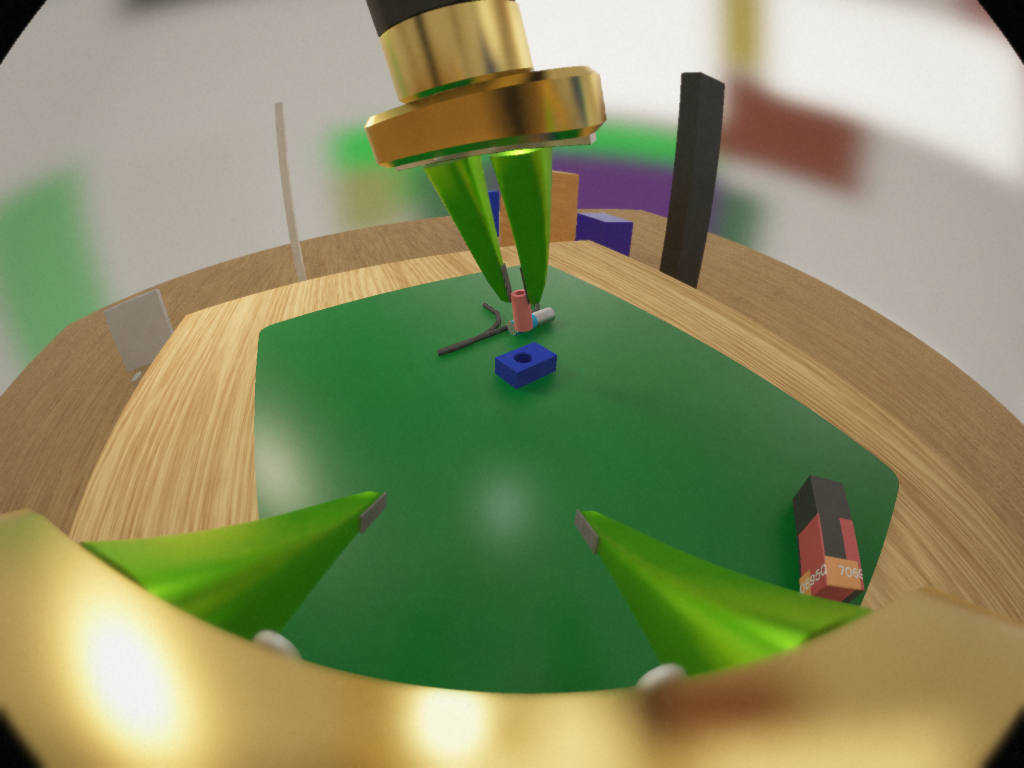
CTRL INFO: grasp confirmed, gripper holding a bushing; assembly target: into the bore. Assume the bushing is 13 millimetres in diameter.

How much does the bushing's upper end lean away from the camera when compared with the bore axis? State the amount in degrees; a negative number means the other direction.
0
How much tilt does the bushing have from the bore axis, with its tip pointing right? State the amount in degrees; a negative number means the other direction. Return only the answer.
+7
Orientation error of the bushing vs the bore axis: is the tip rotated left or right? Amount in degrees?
7° right
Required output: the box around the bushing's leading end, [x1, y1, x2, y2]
[515, 323, 532, 331]
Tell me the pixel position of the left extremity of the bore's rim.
[514, 357]
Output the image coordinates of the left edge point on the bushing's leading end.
[515, 328]
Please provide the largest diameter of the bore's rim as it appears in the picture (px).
19
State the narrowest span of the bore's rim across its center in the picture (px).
10
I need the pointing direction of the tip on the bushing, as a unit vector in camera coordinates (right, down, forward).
[0.12, 0.82, 0.56]
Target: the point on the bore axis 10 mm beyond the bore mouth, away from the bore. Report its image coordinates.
[523, 345]
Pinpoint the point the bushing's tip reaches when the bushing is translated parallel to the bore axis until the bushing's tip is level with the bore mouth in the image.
[522, 358]
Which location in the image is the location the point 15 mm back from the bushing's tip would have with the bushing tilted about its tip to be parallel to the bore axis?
[524, 308]
